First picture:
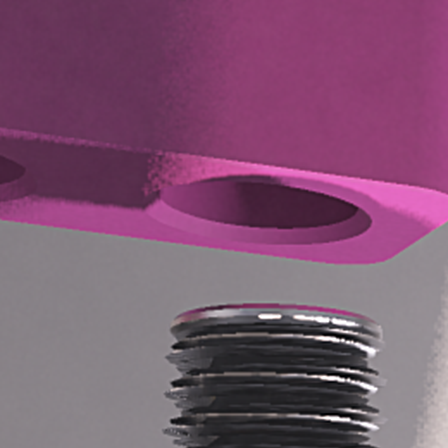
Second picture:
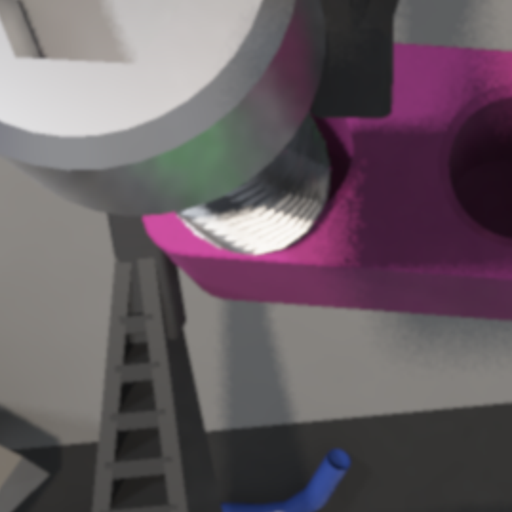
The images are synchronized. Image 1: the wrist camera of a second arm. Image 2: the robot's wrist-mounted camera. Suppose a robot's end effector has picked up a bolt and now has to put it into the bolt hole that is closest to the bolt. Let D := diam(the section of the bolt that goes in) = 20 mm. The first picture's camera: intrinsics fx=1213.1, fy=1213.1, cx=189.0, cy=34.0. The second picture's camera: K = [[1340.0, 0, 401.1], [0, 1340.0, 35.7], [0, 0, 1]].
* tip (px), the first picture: (275, 323)
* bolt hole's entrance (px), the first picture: (256, 215)
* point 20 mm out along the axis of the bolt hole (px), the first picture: (240, 423)
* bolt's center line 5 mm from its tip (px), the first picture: (274, 379)
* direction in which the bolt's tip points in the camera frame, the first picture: [0.04, -0.92, 0.40]
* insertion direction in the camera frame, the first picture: [0.09, -0.91, 0.40]
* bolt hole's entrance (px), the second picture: (278, 147)
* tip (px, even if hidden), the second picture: (255, 179)
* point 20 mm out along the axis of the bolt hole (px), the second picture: (263, 105)
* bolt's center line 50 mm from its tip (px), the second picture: (163, 58)
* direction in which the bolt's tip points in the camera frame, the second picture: [0.06, 0.32, 0.94]
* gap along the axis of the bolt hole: 11.7 mm
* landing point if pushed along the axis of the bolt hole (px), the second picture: (264, 199)
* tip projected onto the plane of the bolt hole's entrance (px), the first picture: (283, 198)
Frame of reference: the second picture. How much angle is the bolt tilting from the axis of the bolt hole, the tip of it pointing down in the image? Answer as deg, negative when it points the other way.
0
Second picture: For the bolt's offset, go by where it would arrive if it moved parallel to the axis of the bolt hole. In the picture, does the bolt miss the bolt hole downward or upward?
It misses downward in the picture.
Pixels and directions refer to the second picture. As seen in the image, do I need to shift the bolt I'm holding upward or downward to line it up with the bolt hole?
upward
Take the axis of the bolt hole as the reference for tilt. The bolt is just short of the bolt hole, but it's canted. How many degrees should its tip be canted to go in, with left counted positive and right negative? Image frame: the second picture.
+3°
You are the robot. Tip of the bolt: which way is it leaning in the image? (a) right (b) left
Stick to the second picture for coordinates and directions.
a
